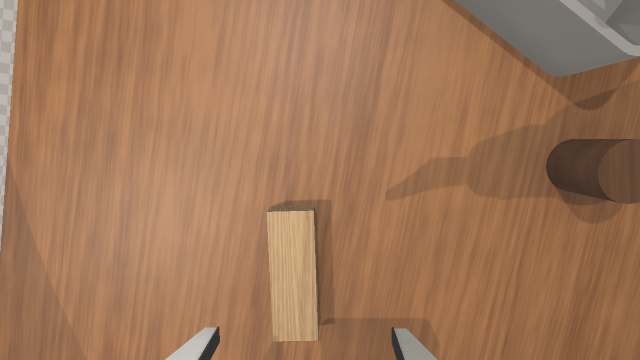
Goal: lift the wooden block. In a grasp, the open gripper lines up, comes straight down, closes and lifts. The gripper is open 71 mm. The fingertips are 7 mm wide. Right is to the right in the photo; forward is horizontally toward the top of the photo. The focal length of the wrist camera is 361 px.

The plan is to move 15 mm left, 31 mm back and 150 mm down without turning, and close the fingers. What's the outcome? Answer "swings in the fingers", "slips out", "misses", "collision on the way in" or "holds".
holds

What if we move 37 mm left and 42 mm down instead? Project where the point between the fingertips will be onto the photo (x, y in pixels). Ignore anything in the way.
[240, 291]

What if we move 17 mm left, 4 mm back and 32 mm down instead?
[275, 308]

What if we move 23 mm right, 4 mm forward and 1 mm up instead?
[360, 326]
